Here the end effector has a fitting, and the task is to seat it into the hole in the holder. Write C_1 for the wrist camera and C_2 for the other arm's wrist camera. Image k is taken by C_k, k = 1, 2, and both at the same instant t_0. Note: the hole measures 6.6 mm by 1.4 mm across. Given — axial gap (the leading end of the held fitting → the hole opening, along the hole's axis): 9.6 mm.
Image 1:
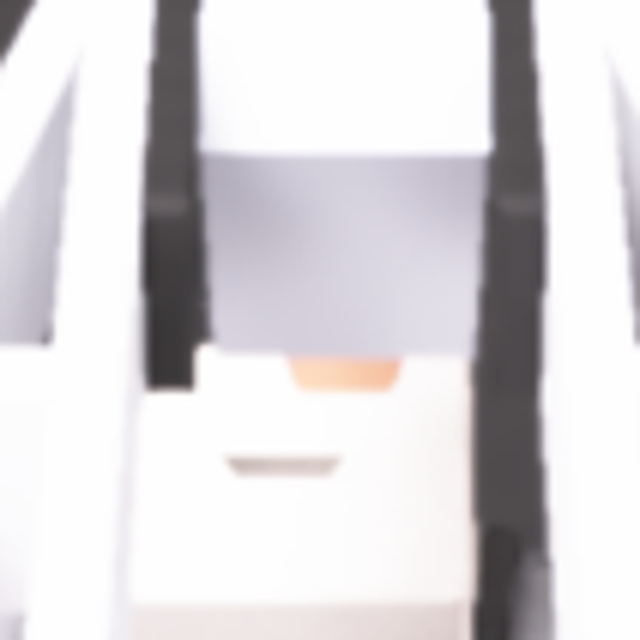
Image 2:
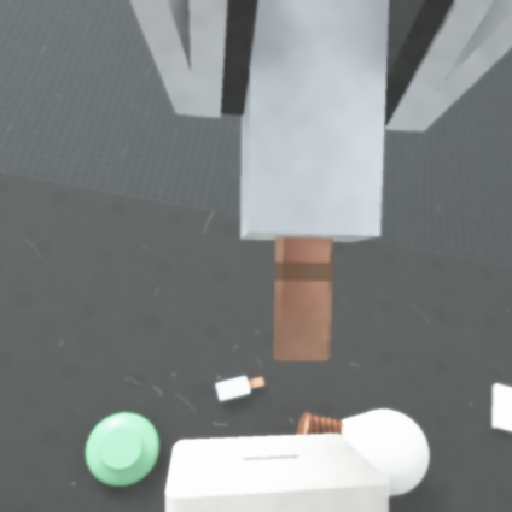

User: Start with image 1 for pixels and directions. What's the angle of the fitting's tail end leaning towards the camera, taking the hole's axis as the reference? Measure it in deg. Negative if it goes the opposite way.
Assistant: 3
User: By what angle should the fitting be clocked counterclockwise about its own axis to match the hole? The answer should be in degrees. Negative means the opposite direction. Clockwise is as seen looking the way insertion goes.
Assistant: 0
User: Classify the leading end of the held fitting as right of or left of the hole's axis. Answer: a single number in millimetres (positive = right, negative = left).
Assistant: 3.1
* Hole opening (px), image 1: [282, 466]
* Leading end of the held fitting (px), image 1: [344, 387]
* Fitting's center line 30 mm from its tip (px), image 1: [344, 105]
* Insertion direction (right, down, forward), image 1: [0.00, 0.63, 0.78]
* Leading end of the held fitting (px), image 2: [303, 359]
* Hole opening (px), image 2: [270, 457]
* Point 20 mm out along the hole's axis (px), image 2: [271, 252]
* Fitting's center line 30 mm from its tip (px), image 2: [310, 37]
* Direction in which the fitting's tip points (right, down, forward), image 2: [-0.02, 1.00, 0.09]
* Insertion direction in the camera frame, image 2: [-0.01, 1.00, 0.03]
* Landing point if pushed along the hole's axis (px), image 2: [302, 456]
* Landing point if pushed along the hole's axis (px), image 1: [344, 472]
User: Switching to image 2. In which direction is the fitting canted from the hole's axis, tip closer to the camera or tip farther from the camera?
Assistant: Farther
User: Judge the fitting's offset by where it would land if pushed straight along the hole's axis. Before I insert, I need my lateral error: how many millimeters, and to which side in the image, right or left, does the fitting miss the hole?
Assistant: 3.1 mm, right
